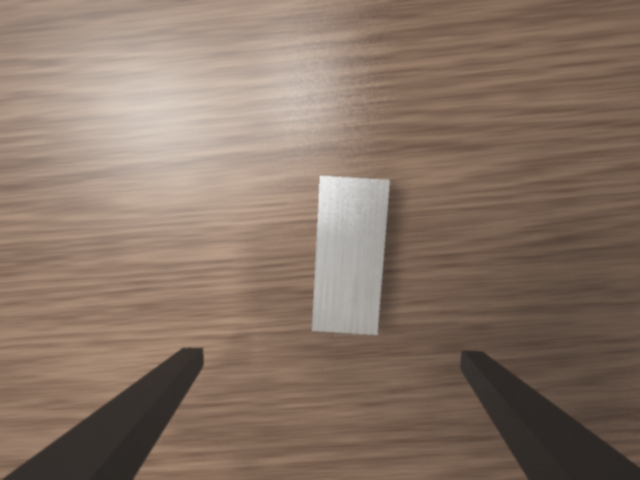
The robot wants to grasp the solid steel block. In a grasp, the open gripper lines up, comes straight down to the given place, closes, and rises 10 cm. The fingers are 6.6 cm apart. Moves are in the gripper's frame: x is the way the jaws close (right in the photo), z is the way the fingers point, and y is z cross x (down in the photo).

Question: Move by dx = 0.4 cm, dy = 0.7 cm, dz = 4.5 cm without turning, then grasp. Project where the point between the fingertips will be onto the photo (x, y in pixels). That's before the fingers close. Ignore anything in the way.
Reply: (342, 319)

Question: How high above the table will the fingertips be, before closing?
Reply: 0.9 cm

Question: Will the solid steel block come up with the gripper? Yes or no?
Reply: Yes

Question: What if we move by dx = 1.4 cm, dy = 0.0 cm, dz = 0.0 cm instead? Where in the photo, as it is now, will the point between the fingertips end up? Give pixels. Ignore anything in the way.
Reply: (385, 358)

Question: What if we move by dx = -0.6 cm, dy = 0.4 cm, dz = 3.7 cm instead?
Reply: (312, 321)
